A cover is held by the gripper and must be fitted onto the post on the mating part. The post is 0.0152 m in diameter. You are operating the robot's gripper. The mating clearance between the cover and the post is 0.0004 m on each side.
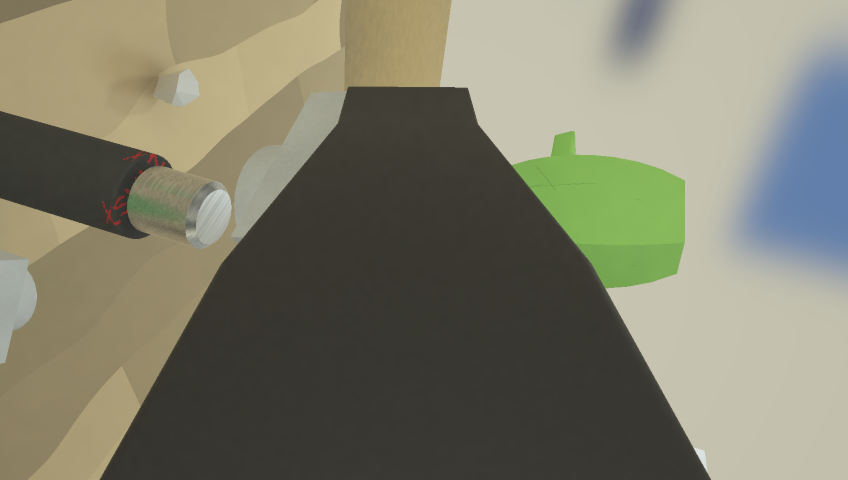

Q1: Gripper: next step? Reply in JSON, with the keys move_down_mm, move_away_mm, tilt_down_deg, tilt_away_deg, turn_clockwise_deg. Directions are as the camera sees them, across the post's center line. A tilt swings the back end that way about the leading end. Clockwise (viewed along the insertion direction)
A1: {"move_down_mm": 6.3, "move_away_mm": -2.7, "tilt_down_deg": 10, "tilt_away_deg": 14, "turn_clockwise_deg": 0}
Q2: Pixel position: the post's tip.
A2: (214, 217)
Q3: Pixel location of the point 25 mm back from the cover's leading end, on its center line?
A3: (376, 210)
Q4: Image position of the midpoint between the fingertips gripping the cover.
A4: (408, 196)
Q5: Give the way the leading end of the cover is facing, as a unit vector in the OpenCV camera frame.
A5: [-0.93, -0.07, 0.37]
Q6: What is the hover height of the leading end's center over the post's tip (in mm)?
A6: 11
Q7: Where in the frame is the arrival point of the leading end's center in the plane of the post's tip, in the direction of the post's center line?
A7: (229, 191)
